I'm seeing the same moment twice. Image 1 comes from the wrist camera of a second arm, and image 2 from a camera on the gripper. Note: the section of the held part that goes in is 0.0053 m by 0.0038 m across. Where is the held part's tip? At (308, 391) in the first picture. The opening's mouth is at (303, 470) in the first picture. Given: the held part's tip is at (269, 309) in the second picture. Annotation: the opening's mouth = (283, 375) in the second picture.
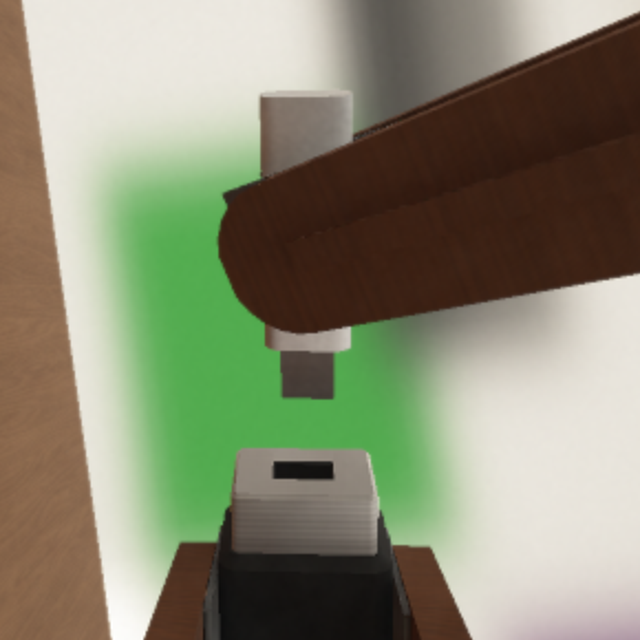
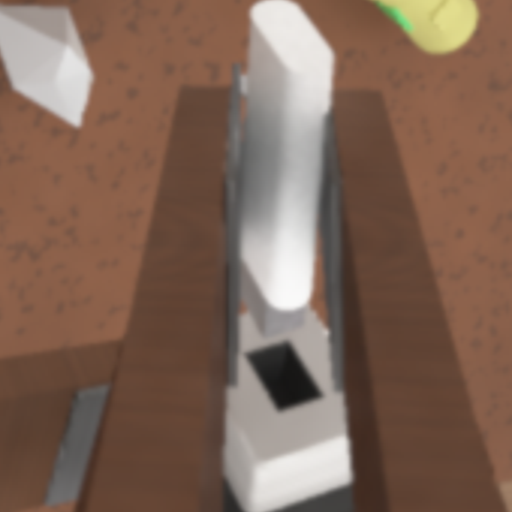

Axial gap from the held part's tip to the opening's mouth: 10.1 mm
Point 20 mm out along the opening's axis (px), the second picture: (323, 207)
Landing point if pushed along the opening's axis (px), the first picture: (309, 484)
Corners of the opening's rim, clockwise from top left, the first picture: (275, 461), (330, 462), (332, 479), (274, 478)
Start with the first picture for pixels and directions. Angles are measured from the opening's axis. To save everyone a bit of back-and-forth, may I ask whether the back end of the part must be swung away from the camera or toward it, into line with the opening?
Away
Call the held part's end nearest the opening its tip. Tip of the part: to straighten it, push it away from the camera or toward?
Toward
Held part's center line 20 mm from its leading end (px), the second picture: (283, 136)
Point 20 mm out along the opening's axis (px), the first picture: (301, 287)
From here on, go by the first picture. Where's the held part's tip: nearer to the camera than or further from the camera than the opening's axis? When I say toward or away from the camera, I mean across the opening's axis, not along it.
Nearer
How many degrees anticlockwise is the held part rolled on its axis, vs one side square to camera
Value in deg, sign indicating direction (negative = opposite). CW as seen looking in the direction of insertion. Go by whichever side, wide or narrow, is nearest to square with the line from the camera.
-2
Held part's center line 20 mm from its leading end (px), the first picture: (306, 201)
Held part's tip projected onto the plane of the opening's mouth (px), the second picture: (250, 391)
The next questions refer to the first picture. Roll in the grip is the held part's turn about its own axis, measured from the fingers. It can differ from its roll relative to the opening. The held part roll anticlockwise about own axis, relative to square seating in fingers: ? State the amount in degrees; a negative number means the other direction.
26
